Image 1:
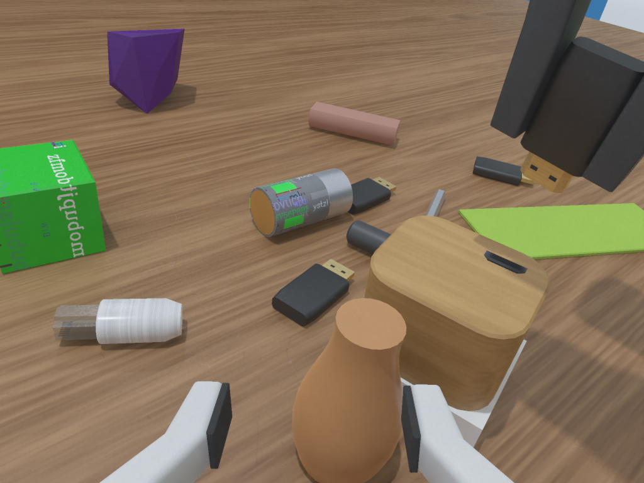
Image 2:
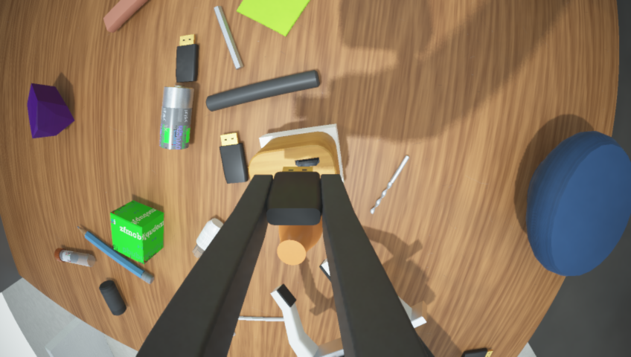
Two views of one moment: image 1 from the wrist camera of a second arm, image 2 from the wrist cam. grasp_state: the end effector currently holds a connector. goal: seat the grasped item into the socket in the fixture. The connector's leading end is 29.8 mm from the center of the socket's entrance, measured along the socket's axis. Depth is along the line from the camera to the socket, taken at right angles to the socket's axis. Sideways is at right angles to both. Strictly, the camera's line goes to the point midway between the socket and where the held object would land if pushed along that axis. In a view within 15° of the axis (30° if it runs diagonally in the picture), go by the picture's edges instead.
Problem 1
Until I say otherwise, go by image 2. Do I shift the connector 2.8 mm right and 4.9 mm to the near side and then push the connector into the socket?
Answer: Not yet. That move goes the wrong way. Swing the connector's rear end 7° left, pivoting on its tip. Roll it 9° counterclockwise, as seen from its rear end. Shift the connector 2.8 mm right and 4.9 mm to the far side. Then guide it straight in.
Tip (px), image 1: (540,181)
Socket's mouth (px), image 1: (504,263)
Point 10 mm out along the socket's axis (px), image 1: (513,240)
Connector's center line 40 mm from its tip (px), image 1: (609,56)
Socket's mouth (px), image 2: (307,162)
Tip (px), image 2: (298,170)
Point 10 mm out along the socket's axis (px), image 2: (305,168)
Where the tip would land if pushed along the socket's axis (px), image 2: (305,153)
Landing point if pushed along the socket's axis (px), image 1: (510,254)
